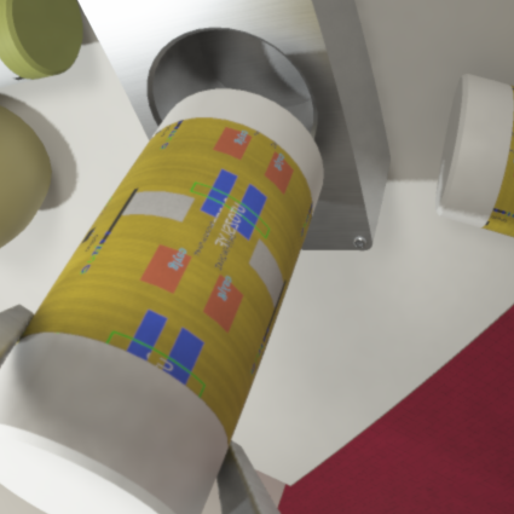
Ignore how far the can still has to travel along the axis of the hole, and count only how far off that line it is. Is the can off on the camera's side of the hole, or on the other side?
the other side
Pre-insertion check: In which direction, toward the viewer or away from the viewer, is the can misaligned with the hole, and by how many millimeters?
Away from the viewer, 4.5 mm
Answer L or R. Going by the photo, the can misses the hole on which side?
R
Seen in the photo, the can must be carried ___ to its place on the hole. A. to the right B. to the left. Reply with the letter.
B
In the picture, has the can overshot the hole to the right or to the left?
It has overshot to the right.
